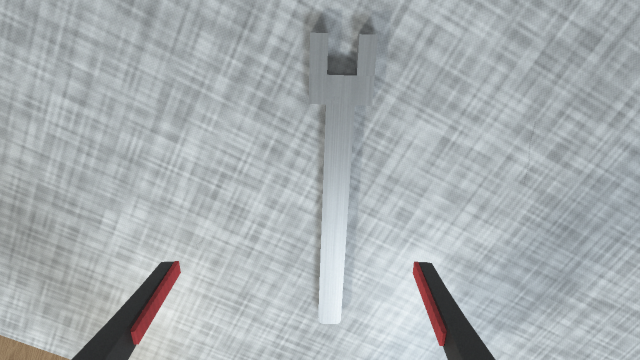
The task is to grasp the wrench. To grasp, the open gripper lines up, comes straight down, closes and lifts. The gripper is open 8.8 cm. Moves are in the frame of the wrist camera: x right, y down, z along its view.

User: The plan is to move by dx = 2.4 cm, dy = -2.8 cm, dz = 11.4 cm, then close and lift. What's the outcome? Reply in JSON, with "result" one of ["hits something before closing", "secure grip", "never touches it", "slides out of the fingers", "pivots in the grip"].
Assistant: {"result": "secure grip"}
